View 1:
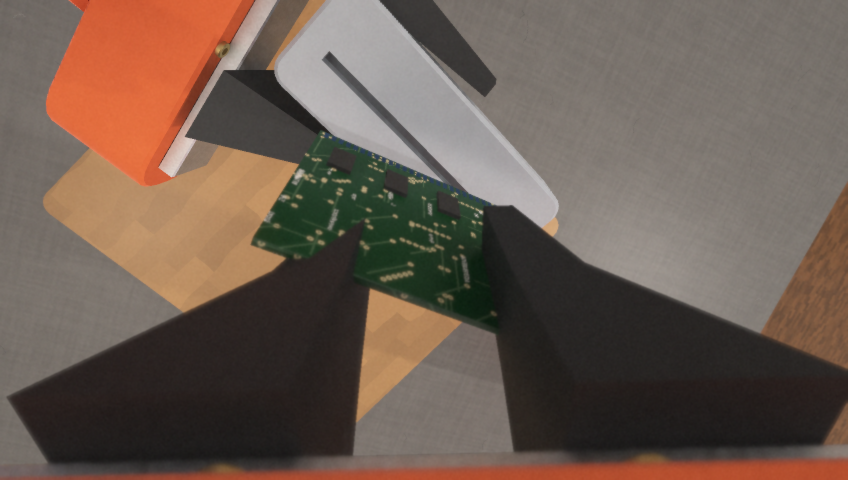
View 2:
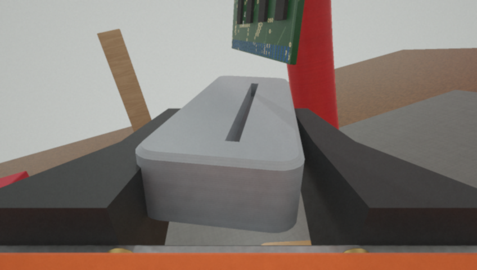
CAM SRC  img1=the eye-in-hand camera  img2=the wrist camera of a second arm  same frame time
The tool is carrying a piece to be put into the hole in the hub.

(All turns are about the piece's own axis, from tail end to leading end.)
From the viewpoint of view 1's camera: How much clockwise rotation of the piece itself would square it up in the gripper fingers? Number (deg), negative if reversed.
-26.3
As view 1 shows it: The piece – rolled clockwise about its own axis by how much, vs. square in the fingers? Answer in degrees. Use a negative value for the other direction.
26.3
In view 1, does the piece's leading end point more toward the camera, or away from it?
Away
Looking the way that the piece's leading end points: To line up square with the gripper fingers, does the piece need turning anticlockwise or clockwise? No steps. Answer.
Anticlockwise
